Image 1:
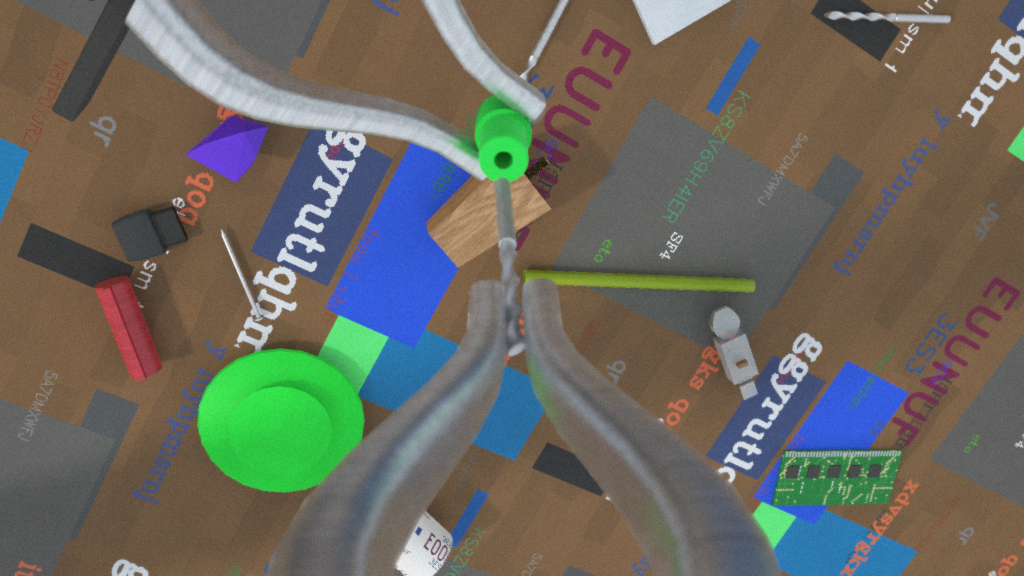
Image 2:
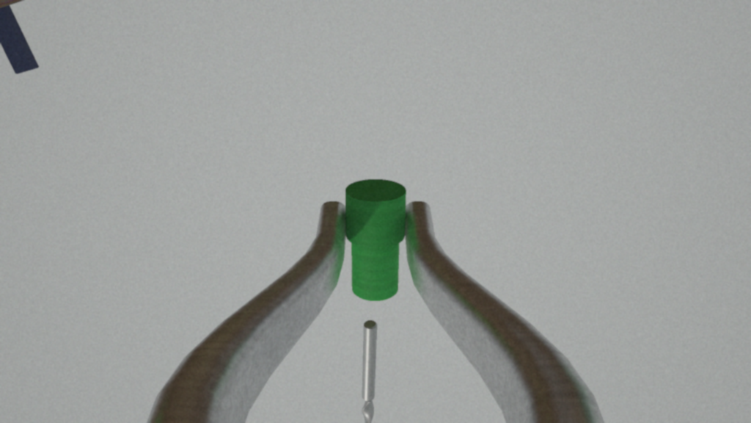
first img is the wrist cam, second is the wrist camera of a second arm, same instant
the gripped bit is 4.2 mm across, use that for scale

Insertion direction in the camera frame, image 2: [0.01, -0.91, -0.41]
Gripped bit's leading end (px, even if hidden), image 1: x=502, y=183
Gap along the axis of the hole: 0.0125 m
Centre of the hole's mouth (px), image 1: x=503, y=160
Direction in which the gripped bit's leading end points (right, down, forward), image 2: [0.03, -0.88, -0.47]
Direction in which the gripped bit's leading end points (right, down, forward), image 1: [-0.05, -0.58, 0.81]
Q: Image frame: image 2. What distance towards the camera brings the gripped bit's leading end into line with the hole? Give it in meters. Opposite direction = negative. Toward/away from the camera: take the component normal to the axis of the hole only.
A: 0.0004
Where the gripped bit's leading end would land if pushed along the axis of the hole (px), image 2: x=370, y=288
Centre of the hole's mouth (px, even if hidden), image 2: x=375, y=289
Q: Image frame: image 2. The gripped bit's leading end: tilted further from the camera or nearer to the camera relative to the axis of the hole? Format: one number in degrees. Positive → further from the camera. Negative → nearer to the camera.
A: -4
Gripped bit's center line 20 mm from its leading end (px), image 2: x=368, y=372
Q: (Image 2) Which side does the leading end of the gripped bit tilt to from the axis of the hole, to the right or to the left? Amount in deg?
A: 1° right
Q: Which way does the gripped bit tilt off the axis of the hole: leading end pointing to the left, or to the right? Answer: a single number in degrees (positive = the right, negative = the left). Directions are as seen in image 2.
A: 1
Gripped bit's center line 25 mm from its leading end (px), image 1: x=506, y=233
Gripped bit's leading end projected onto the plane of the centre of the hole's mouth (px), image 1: x=501, y=164
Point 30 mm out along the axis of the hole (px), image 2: x=374, y=370
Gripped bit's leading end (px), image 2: x=370, y=323
